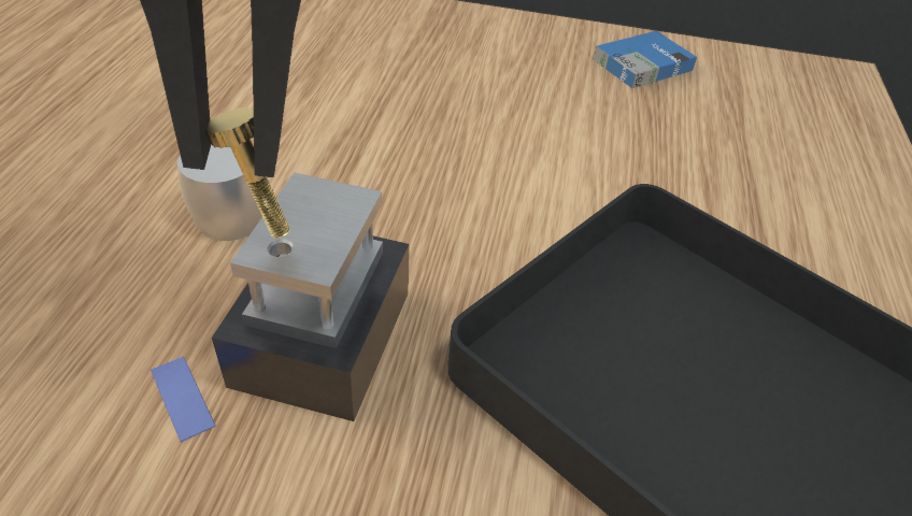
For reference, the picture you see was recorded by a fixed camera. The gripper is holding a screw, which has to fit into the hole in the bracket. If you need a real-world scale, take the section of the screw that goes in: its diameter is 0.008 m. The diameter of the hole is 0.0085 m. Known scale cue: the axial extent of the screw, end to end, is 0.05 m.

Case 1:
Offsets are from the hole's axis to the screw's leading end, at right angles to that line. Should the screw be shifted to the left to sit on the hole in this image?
Yes
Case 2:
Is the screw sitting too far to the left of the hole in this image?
No
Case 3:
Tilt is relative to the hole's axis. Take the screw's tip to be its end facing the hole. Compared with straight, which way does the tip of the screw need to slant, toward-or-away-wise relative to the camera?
Away from the camera
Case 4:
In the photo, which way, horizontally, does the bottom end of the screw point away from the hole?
Right
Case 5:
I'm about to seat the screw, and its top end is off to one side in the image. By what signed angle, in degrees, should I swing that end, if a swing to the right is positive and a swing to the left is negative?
13°
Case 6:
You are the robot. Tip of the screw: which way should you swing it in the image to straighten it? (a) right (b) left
b
